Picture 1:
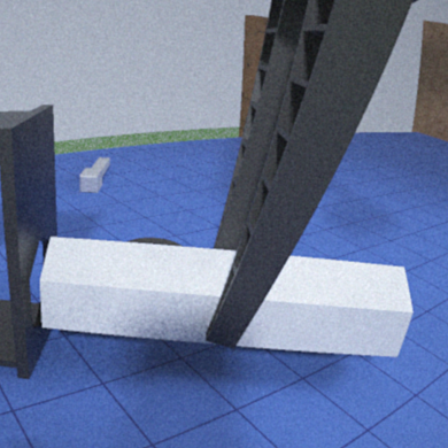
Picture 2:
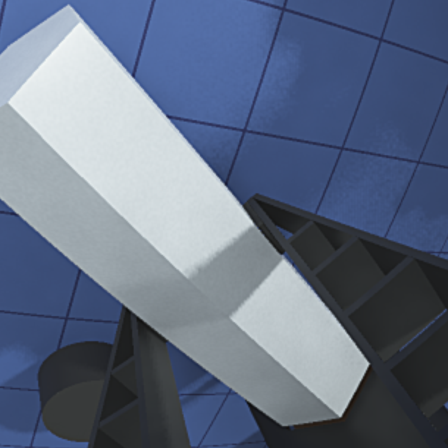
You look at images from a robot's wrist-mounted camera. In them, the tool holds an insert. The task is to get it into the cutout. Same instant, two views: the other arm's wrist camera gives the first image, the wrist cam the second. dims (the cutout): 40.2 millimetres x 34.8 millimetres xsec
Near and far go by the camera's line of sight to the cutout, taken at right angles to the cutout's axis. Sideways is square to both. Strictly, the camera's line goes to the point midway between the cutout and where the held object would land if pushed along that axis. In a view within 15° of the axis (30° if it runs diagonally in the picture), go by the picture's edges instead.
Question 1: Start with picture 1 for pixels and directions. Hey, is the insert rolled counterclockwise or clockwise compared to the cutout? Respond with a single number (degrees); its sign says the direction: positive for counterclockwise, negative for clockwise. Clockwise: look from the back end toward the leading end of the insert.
0
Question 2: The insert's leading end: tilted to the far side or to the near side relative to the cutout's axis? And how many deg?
0°
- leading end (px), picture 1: [52, 283]
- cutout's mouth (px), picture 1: [43, 282]
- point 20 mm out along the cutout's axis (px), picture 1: [92, 286]
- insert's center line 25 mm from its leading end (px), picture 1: [115, 288]
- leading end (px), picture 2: [313, 375]
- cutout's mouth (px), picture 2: [317, 378]
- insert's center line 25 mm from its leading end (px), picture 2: [281, 344]
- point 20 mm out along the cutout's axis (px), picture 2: [293, 355]
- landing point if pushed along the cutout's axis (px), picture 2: [318, 379]
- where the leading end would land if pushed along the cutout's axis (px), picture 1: [43, 282]
